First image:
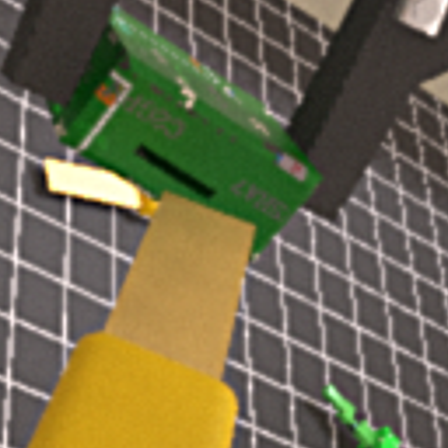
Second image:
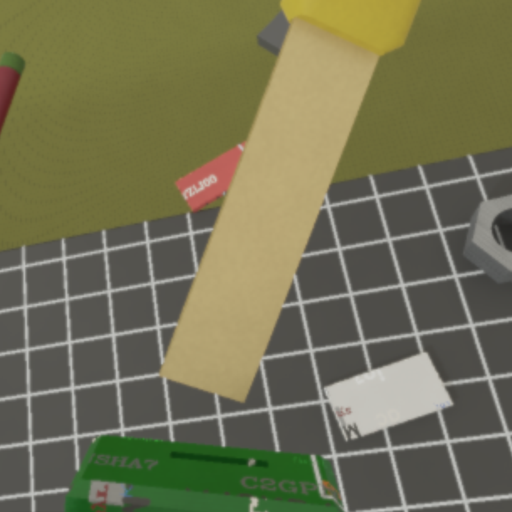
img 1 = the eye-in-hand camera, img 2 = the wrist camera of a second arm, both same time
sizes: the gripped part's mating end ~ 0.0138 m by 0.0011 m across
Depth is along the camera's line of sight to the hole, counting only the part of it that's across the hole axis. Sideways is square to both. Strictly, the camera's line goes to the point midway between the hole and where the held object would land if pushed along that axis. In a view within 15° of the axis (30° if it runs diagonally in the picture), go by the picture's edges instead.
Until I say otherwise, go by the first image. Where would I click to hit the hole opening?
(174, 172)
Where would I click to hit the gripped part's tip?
(208, 210)
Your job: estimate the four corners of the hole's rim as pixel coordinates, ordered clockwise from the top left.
(140, 143), (216, 191), (208, 201), (132, 153)
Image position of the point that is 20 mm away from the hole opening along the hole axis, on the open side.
(204, 227)
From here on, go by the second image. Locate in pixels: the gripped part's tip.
(201, 388)
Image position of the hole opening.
(218, 459)
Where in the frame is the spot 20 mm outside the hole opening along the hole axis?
(225, 331)
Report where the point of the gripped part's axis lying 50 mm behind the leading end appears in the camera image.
(325, 66)
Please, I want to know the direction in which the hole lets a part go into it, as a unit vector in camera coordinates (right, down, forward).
[-0.03, 0.99, 0.17]
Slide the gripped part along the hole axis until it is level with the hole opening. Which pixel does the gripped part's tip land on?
(198, 458)
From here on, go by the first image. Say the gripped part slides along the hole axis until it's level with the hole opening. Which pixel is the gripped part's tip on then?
(192, 180)
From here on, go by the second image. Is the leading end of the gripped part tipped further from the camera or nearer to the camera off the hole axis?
Nearer
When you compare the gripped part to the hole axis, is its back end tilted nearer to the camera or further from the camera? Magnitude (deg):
Further, 8°
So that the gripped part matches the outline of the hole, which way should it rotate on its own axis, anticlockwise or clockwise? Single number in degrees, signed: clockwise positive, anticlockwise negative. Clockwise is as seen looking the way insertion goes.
18
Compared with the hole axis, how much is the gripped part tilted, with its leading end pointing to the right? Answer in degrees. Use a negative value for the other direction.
-18
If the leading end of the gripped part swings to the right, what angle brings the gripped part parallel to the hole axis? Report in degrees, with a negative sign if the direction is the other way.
18
